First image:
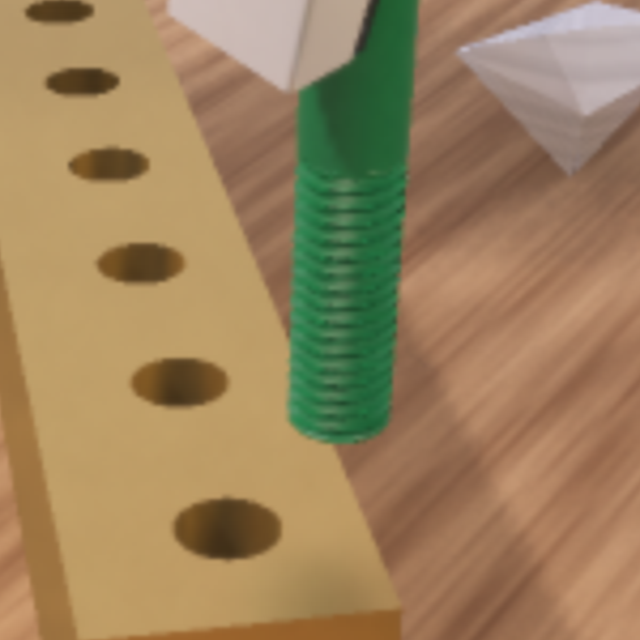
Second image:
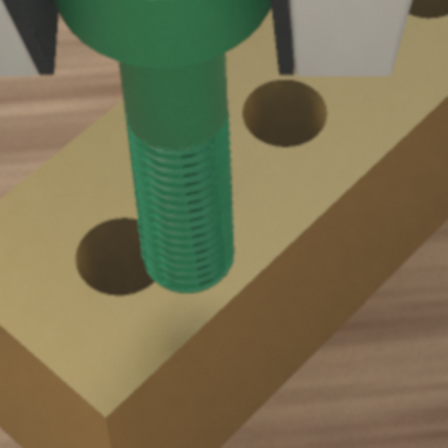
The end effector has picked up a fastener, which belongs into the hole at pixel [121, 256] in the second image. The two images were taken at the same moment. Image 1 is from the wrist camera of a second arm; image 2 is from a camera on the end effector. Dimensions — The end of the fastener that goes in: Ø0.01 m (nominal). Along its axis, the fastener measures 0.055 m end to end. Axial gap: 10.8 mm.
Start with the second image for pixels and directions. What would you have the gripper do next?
Shift the fastener 0.7 cm left and 0.8 cm away from the camera. Then push it straight in.
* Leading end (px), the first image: (338, 418)
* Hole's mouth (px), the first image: (227, 528)
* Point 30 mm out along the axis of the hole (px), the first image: (229, 244)
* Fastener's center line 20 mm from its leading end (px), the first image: (348, 226)
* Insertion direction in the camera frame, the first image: [0.01, 0.83, 0.56]
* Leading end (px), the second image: (188, 255)
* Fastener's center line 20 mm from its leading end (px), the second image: (180, 150)
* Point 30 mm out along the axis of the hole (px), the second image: (102, 98)
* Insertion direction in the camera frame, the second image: [-0.05, 0.62, 0.78]
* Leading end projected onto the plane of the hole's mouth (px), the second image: (191, 306)
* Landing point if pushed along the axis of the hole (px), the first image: (334, 513)
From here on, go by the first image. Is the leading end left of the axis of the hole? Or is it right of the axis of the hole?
Right
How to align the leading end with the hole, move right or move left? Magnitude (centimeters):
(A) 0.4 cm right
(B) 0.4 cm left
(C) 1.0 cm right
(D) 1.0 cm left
D
